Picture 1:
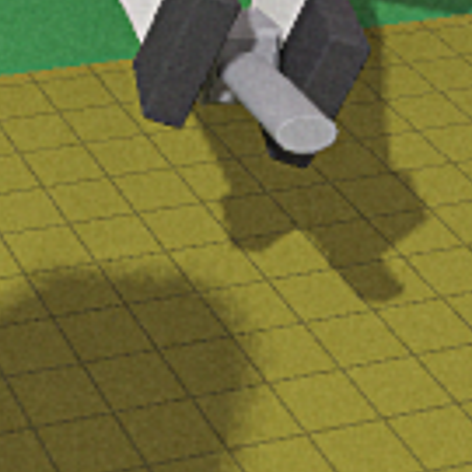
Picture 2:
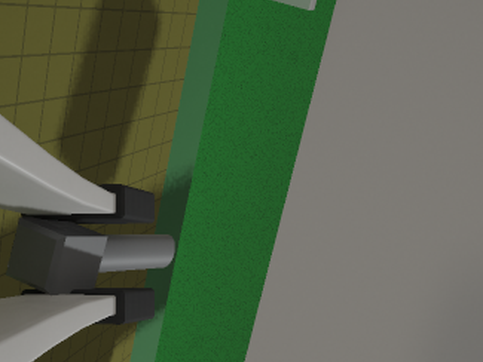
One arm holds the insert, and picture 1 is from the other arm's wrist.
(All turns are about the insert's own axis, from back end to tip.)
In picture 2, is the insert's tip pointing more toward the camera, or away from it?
away
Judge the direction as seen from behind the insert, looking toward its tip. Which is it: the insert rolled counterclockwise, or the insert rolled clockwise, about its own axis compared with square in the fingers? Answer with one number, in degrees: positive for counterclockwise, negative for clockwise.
-19
